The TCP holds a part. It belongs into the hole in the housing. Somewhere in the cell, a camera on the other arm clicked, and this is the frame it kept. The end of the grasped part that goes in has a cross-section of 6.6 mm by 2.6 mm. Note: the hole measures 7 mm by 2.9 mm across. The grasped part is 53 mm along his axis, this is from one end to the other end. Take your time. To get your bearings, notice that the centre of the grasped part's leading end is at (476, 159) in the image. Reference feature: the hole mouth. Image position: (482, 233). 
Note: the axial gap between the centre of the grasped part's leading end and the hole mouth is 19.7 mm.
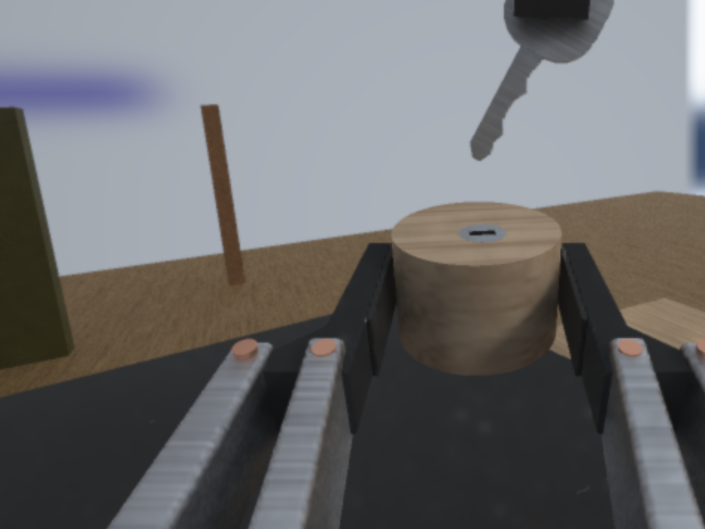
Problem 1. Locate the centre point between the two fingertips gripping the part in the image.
(553, 19)
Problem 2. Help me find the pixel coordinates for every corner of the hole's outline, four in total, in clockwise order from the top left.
(468, 231), (494, 230), (496, 234), (469, 235)
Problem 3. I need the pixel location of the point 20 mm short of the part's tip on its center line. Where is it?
(514, 87)
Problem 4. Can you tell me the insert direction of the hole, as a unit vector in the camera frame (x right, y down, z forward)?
[0.01, 0.93, 0.36]
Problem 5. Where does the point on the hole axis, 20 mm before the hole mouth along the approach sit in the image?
(481, 159)
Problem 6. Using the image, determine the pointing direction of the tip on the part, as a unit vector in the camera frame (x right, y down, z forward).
[-0.47, 0.86, 0.19]
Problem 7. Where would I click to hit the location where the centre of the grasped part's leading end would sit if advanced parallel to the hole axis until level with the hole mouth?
(477, 231)
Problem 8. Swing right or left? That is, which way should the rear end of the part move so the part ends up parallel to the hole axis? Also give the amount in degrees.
29° left
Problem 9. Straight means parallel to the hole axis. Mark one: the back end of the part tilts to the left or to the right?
right
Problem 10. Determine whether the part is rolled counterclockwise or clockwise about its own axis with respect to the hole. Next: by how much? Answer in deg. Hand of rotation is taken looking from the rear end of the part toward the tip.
18° clockwise
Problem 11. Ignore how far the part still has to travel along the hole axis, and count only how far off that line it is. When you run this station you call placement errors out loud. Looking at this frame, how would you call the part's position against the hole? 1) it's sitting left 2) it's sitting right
1
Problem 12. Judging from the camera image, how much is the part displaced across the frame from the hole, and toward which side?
1.4 mm toward the left
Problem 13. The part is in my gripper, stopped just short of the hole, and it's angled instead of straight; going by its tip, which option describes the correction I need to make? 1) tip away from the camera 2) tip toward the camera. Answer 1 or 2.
1
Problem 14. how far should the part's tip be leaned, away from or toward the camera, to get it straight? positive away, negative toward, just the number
+8°
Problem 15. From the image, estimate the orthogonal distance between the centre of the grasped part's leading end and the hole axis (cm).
0.19
